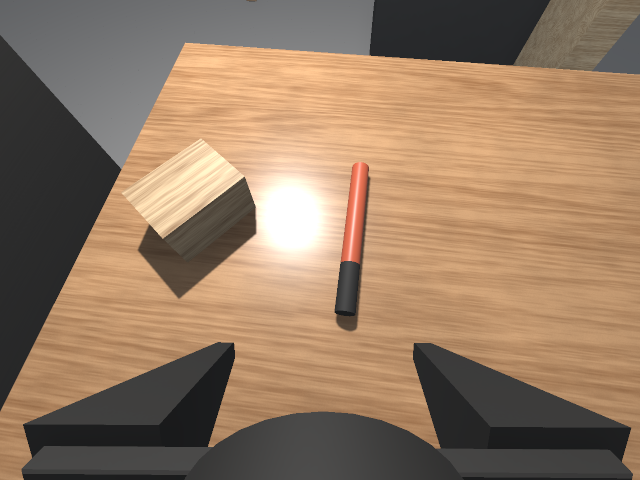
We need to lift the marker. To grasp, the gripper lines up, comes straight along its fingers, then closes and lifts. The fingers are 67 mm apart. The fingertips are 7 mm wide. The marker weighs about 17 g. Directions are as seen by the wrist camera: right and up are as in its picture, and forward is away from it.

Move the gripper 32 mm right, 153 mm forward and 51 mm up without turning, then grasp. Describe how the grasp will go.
It's held firmly, and lifts cleanly.
